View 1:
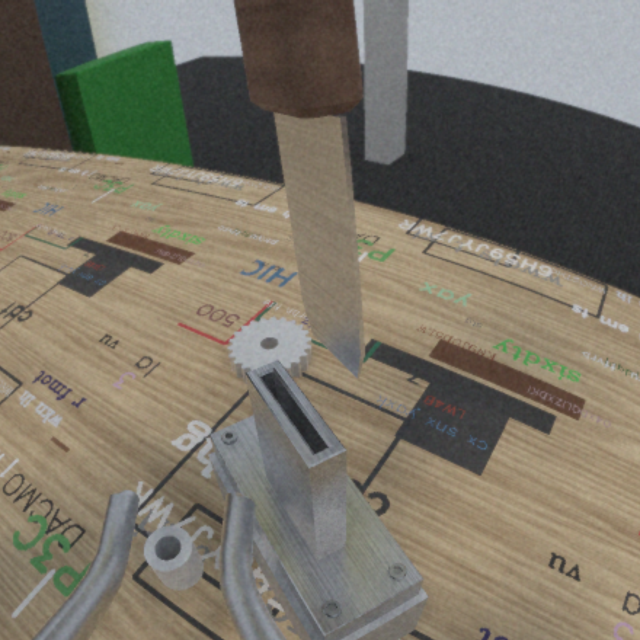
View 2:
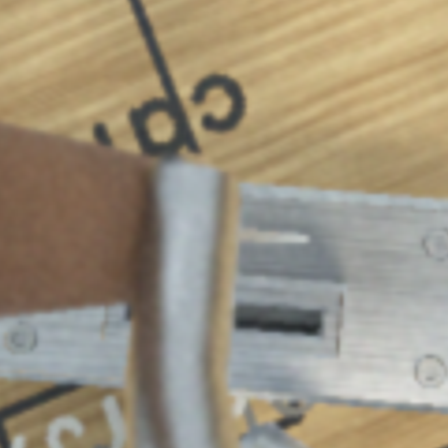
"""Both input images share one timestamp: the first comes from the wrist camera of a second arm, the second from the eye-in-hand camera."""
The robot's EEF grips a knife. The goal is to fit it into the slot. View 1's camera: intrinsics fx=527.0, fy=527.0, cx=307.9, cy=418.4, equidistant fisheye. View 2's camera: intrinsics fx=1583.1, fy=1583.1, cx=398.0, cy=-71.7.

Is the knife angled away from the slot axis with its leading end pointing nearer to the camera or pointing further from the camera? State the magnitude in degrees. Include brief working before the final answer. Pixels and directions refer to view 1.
Leading end at (334, 354)
50 mm back along its center line: (307, 123)
If it were straight, that would be at (327, 130)
The difference has a component of 10.0 px further from the camera
At about 1.85 px/mm, that's 10.0 / 1.85 = 5.4 mm
Its tail end leans asin(5.4 / 50) = 6° that way, so its leading end points nearer to the camera
=> Nearer, 6 deg
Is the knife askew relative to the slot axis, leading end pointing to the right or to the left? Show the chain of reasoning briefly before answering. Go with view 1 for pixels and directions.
Leading end at (334, 354)
50 mm back along its center line: (307, 123)
If it were straight, that would be at (327, 130)
The difference has a component of 18.7 px to the left
At about 6.11 px/mm, that's 18.7 / 6.11 = 3.1 mm
Its tail end leans asin(3.1 / 50) = 4° that way, so its leading end points to the right
=> Right
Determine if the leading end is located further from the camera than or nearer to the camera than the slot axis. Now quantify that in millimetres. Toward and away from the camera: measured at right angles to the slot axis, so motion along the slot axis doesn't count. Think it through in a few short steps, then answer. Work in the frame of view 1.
Leading end at (334, 354), slot at (292, 407)
Gap along the axis ≈ 11.0 mm
Pushed straight in, it lands at (335, 389)
Its miss has a component of 15.5 px further from the camera
Scale that way ≈ 3.24 px/mm
Offset = 15.5 / 3.24 = 4.8 mm
=> Further, 4.8 mm
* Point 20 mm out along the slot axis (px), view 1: (284, 341)
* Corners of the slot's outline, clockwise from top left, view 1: (260, 374), (272, 369), (328, 445), (314, 452)
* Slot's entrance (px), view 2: (222, 315)
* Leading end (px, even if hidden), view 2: (225, 231)
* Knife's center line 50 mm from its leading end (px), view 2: (121, 225)
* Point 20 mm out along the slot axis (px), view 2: (208, 322)
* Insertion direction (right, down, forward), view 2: [-0.02, 0.20, 0.98]
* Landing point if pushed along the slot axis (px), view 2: (232, 232)
